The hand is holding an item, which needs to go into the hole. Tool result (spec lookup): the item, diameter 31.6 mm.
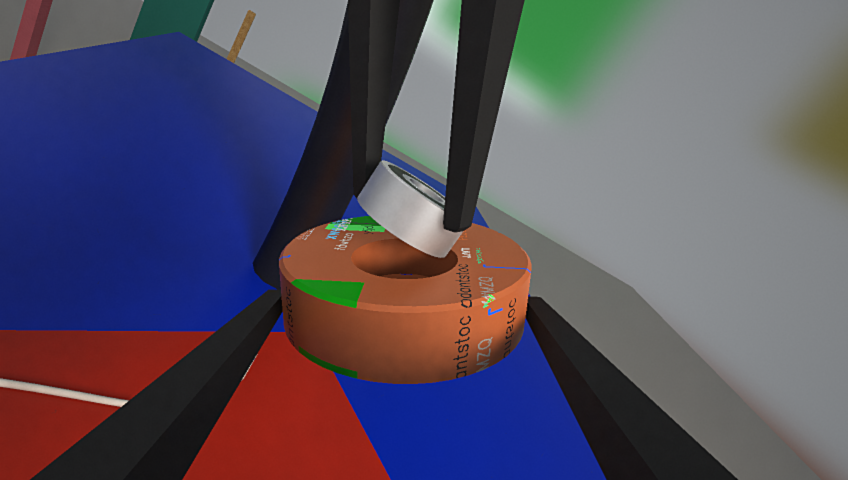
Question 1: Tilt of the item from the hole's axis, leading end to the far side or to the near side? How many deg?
Near side, 5°
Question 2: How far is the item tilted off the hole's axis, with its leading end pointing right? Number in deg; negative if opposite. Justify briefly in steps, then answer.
Leading end at (402, 225)
10 mm back along its center line: (421, 198)
If it were straight, that would be at (403, 193)
The difference has a component of 18.0 px right
At about 3.39 px/mm, that's 18.0 / 3.39 = 5.3 mm
Its tail end leans asin(5.3 / 10) = 32° that way, so its leading end points left
Answer: -32
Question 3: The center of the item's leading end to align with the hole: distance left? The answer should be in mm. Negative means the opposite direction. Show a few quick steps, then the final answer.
Leading end at (402, 225), hole at (404, 256)
Gap along the axis ≈ 9.1 mm
Pushed straight in, it lands at (401, 254)
Its miss has a component of 3.1 px left
Scale that way ≈ 3.28 px/mm
Offset = 3.1 / 3.28 = 0.9 mm
Answer: -0.9
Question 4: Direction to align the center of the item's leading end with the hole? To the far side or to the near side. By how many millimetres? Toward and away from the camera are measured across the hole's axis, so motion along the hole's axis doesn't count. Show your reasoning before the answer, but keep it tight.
Leading end at (402, 225), hole at (404, 256)
Gap along the axis ≈ 9.1 mm
Pushed straight in, it lands at (401, 254)
Its miss has a component of 2.6 px to the far side
Scale that way ≈ 1.23 px/mm
Offset = 2.6 / 1.23 = 2.1 mm
Answer: Near side, 2.1 mm
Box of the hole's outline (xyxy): [351, 238, 457, 279]
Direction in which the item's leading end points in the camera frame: [-0.56, 0.80, 0.20]
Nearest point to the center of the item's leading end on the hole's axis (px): (405, 228)
